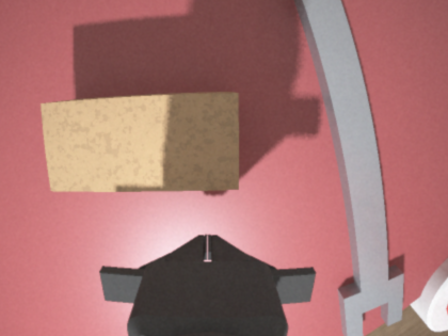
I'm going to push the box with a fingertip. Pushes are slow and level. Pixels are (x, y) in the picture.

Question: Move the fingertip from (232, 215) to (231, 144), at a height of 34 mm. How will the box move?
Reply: It slides, and turns counterclockwise by about 20° (seen from above).
